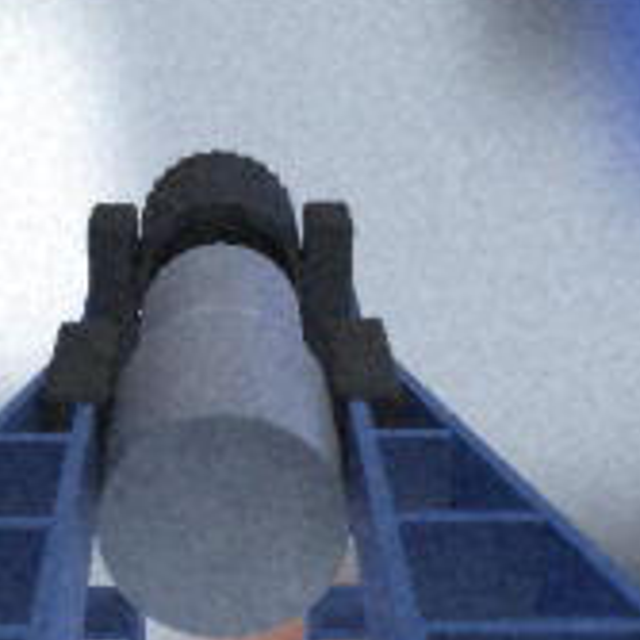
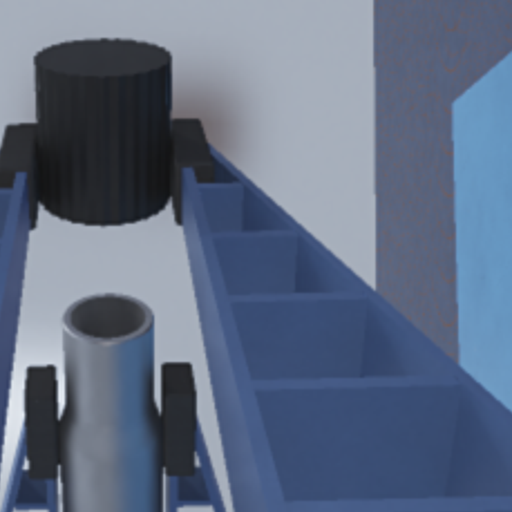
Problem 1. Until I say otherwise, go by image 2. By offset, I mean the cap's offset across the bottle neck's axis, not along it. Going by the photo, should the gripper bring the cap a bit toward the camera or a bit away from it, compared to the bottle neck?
A bit away from the camera, 6.3 mm.
